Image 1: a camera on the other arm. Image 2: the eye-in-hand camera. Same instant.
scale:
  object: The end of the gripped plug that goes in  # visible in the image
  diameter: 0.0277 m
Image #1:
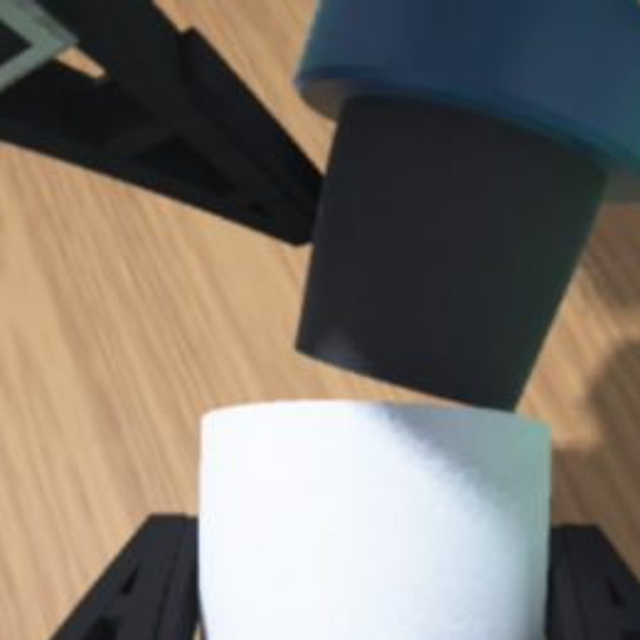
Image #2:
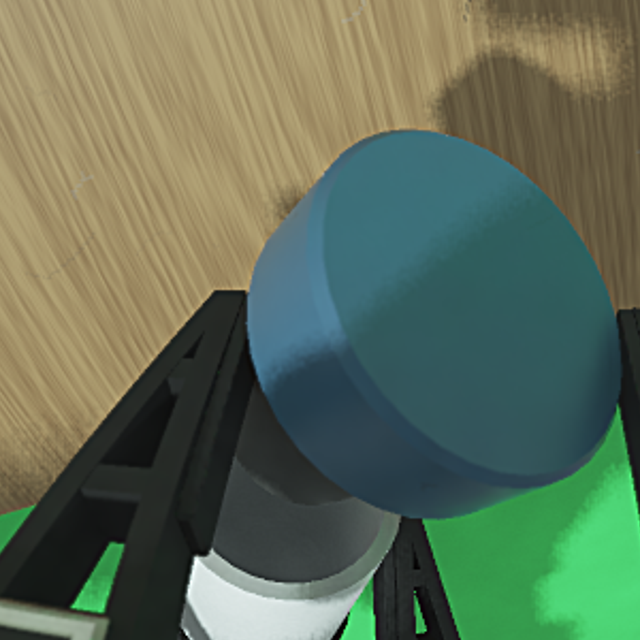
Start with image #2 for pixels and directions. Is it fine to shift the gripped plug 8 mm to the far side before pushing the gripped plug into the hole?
Not yet. That move goes the wrong way. Swing the gripped plug's tail end 19° left and 7° to the far side, pivoting on its leading end. Shift the gripped plug 8 mm to the near side. Then slide it straight in.
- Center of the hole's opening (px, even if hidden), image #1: (376, 424)
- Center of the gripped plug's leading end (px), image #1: (404, 378)
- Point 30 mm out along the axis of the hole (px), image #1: (383, 135)
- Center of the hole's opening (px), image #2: (286, 487)
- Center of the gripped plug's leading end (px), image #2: (304, 420)
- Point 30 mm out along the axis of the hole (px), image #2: (327, 356)
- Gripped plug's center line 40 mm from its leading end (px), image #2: (487, 292)
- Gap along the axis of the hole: 6 mm
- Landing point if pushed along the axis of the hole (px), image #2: (297, 441)
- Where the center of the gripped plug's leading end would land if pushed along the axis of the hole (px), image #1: (403, 432)
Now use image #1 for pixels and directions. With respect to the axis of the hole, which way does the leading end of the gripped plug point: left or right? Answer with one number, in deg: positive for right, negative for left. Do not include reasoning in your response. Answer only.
-15
